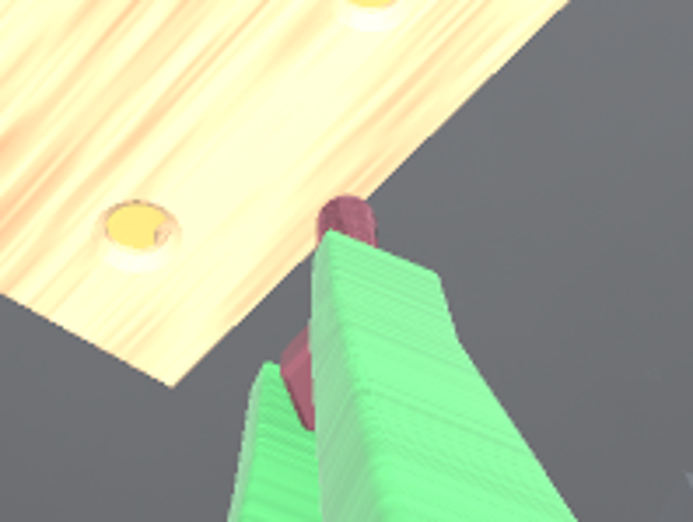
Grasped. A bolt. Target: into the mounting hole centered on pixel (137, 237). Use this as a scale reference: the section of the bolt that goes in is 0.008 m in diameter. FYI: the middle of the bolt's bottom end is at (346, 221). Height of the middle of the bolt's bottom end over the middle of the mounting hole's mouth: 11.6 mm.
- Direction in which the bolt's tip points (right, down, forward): [-0.01, -0.30, 0.95]
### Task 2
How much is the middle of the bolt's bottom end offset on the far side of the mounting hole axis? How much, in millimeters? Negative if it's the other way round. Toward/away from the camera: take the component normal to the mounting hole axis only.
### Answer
-10.6
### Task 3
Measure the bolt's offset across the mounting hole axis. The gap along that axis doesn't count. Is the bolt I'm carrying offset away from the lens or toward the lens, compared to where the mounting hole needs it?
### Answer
It's offset toward the lens.
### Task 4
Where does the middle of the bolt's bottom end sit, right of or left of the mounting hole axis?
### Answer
Right
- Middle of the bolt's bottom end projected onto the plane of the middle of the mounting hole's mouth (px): (340, 171)
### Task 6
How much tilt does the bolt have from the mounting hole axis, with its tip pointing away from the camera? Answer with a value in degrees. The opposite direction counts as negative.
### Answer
15
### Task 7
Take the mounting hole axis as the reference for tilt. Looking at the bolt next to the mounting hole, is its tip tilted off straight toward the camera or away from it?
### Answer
Its tip is tilted off away from the camera.
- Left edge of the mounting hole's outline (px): (104, 237)
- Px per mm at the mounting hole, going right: 7.0
